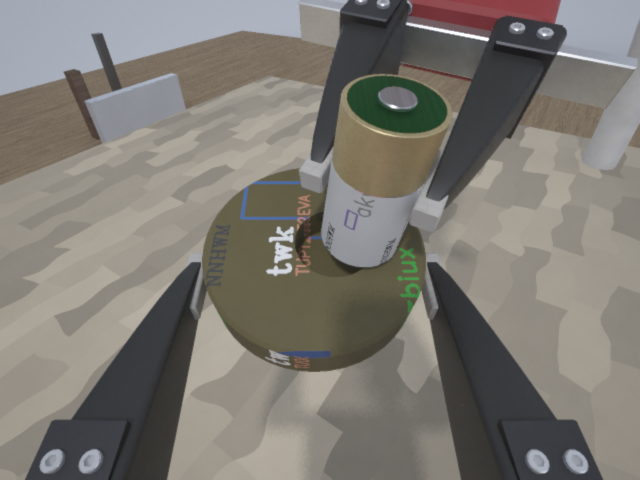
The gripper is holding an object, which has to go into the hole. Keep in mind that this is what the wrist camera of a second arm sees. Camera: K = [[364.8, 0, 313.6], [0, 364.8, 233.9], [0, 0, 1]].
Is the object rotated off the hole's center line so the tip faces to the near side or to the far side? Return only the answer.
Near side
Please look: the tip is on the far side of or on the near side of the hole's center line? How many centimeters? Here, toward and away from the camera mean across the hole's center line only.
0.19 cm to the far side
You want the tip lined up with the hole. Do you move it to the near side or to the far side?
Near side
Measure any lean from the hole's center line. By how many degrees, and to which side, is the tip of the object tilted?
4° to the left
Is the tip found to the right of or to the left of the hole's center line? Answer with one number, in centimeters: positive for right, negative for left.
0.81
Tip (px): (359, 235)
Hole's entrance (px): (334, 241)
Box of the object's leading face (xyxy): [321, 207, 397, 267]
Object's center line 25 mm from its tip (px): (374, 181)
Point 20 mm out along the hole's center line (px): (337, 204)
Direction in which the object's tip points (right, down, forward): [-0.08, 0.62, 0.78]
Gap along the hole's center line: 0.27 cm
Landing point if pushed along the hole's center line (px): (358, 240)
